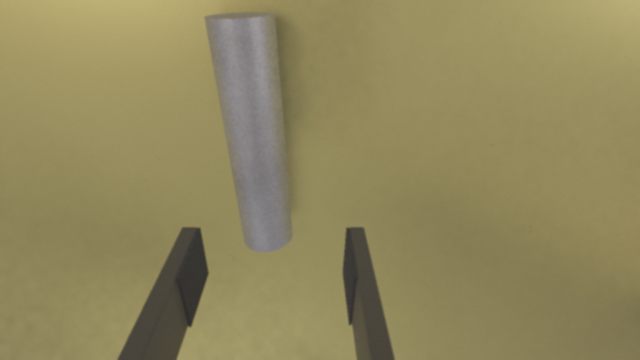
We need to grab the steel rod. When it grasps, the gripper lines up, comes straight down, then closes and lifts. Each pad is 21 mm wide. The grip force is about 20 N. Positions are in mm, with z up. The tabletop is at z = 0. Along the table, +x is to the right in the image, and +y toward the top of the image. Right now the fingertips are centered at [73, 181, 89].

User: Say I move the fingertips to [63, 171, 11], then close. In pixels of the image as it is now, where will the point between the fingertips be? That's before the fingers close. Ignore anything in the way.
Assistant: [269, 170]

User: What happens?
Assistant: It's held firmly, and lifts cleanly.
